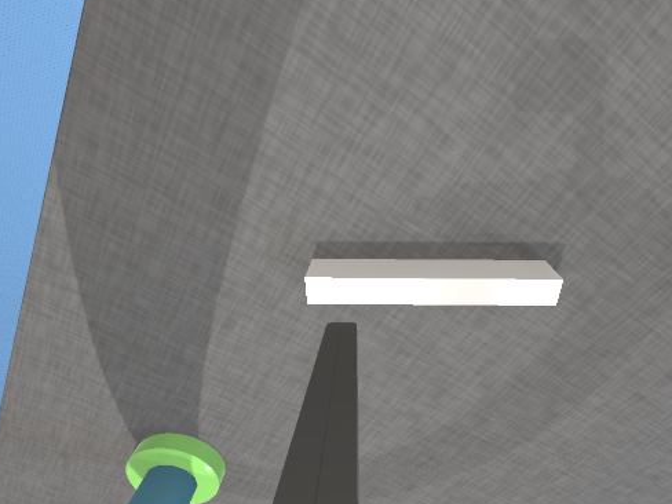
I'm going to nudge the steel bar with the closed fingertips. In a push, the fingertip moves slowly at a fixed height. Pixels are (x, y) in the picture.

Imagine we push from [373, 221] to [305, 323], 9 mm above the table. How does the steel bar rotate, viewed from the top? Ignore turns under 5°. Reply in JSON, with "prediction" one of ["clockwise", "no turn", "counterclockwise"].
{"prediction": "counterclockwise"}
